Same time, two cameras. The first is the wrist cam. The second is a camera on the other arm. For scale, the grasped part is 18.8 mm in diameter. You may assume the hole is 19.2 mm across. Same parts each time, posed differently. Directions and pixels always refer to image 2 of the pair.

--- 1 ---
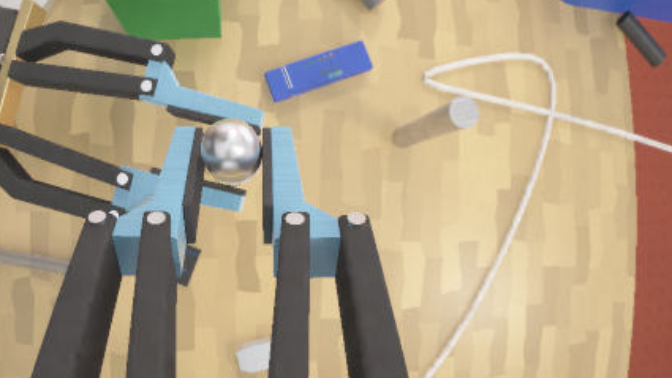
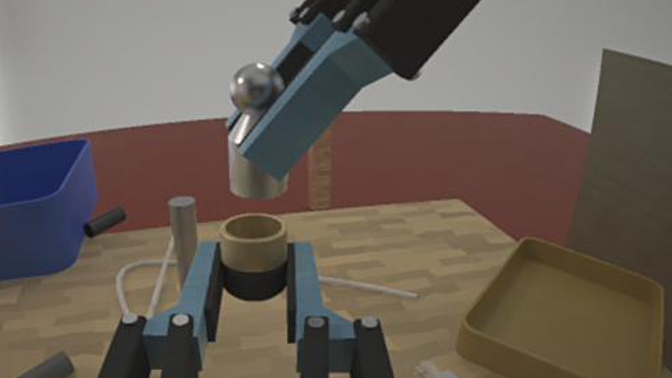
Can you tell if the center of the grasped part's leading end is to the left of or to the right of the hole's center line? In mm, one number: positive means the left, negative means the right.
-2.0
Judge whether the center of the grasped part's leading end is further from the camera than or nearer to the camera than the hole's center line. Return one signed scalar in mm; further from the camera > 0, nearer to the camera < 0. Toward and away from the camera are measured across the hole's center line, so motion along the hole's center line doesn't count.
+1.9
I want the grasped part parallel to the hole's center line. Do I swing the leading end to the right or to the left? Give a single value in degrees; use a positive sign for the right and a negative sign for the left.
0
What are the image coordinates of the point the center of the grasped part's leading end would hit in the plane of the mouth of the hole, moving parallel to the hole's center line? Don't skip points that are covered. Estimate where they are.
(259,223)
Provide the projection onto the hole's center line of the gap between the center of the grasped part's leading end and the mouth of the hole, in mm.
12.8 mm

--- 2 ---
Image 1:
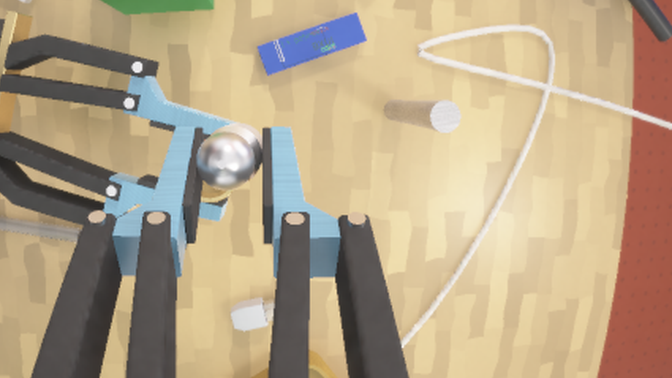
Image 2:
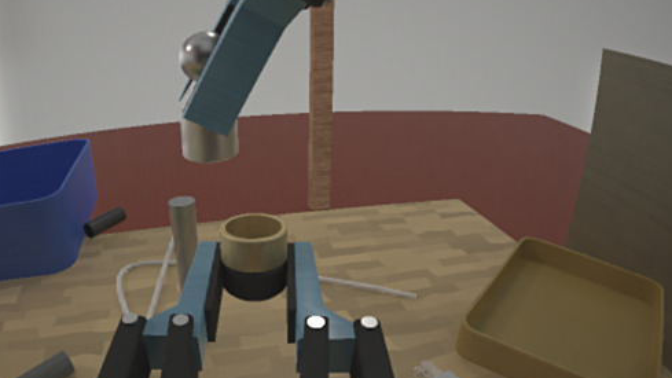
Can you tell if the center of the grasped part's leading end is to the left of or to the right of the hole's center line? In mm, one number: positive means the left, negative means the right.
+13.4
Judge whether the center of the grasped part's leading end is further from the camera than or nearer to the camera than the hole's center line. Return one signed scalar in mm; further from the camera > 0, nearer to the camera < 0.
+10.7
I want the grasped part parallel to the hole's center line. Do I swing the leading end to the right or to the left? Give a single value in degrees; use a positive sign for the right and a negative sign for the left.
0
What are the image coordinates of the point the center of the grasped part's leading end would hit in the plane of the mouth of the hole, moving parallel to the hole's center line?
(214,215)
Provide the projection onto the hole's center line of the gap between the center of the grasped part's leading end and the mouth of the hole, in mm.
23.0 mm

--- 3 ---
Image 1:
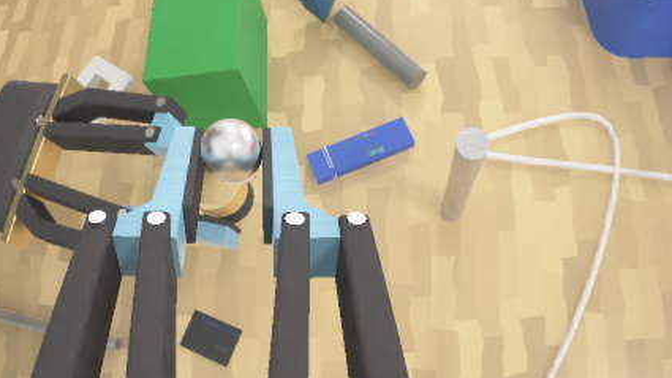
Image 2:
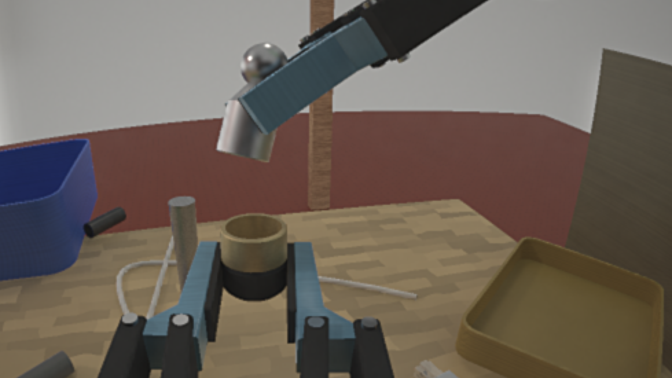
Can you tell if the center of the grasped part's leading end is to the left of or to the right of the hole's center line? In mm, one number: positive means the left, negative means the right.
+3.2
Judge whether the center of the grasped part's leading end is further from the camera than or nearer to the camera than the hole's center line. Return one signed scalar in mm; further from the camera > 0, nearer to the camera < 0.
+14.5
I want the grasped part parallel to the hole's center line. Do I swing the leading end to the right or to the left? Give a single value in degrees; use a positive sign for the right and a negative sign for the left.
+14
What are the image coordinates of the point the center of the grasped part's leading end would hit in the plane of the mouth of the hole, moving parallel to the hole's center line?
(244,209)
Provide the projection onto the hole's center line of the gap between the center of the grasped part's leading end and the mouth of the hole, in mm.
20.1 mm

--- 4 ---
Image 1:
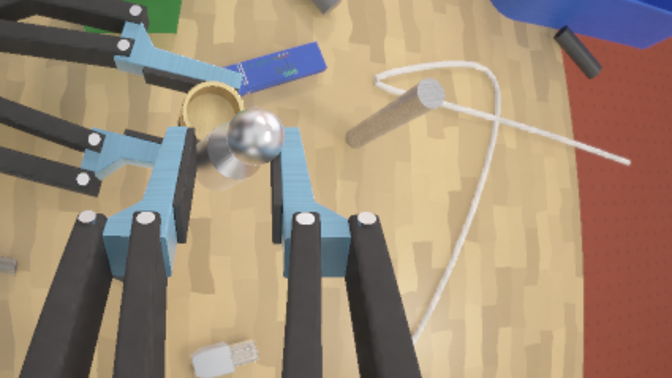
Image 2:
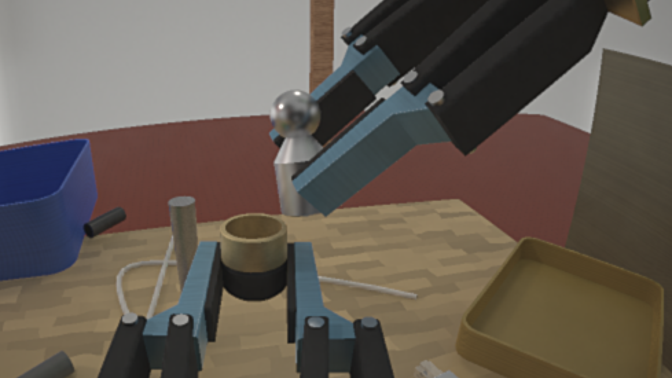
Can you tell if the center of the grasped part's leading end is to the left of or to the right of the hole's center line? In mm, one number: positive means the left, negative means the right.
-18.7
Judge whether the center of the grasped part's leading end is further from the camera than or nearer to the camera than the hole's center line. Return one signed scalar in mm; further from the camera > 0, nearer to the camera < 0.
+5.1
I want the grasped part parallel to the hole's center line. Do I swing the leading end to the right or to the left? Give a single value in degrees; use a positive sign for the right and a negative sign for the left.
-9
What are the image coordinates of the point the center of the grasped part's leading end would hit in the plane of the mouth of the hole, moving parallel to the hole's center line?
(308,220)
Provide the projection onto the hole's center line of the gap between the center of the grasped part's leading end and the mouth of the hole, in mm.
3.8 mm
